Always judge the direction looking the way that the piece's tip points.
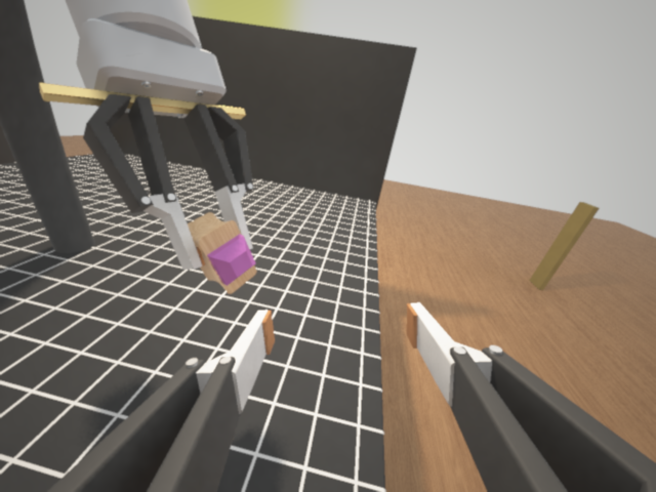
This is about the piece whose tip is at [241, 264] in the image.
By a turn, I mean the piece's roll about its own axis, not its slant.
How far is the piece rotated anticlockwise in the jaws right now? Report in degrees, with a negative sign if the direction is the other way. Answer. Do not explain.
-17.2
